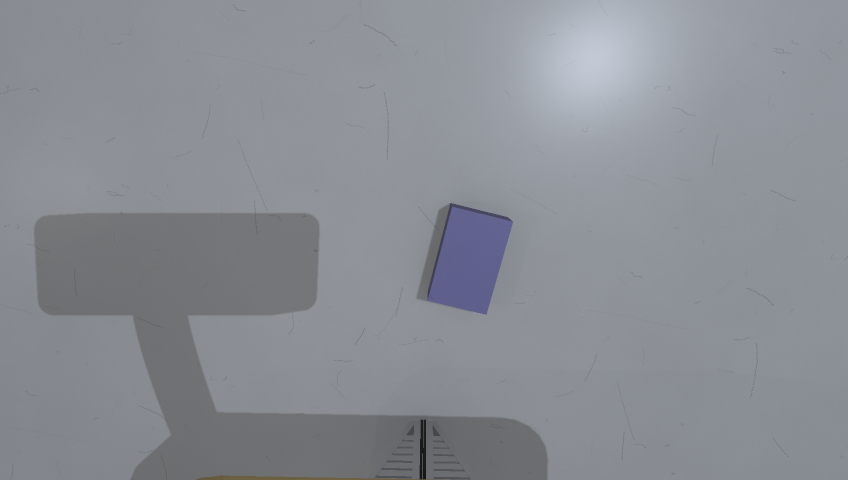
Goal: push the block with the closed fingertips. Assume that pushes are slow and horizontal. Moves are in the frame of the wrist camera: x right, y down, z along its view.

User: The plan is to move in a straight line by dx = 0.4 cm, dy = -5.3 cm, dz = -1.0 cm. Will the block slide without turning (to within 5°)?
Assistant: No

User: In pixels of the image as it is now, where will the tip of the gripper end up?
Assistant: (436, 284)

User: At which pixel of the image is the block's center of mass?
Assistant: (468, 258)

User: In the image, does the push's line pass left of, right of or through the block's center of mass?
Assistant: Left of it
